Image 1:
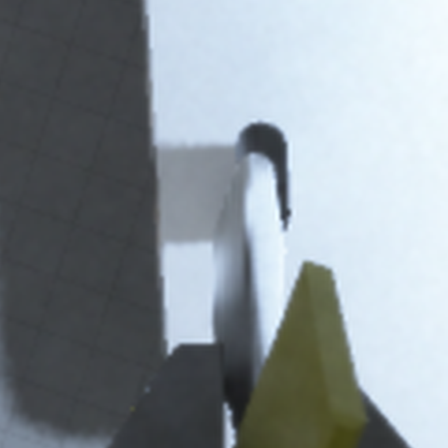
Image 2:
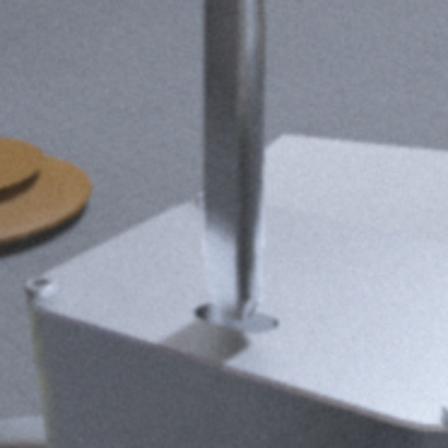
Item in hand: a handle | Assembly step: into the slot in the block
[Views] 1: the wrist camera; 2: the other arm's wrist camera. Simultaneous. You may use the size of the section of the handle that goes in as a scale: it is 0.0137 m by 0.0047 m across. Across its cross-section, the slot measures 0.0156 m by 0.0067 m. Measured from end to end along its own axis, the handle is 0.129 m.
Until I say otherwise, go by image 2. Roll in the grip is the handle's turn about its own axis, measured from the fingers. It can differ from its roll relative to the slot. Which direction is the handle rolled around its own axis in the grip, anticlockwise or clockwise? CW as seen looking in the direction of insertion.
Clockwise
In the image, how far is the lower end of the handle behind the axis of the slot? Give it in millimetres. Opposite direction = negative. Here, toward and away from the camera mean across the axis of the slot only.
-2.9
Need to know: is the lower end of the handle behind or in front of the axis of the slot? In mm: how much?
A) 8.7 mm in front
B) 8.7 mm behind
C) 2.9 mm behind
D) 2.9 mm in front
D
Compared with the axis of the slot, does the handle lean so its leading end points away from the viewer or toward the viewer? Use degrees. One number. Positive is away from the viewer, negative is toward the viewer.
-4.1
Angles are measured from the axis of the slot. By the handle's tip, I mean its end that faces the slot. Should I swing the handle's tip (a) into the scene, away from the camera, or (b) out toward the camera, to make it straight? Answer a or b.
a
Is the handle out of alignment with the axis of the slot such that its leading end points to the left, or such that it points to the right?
Left
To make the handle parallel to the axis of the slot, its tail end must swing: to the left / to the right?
Left
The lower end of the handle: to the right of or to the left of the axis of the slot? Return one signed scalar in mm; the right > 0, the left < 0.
-0.4
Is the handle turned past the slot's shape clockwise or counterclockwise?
clockwise
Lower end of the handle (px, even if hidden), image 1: (242, 197)
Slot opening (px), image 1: (263, 181)
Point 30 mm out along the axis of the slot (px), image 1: (244, 234)
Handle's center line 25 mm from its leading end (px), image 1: (245, 243)
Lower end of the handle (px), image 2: (232, 311)
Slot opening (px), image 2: (235, 317)
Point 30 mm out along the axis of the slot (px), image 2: (224, 138)
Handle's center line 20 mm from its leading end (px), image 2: (233, 188)
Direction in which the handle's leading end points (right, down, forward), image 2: [-0.01, 0.90, 0.43]
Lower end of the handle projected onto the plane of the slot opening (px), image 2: (233, 325)
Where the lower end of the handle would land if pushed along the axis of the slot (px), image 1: (244, 192)
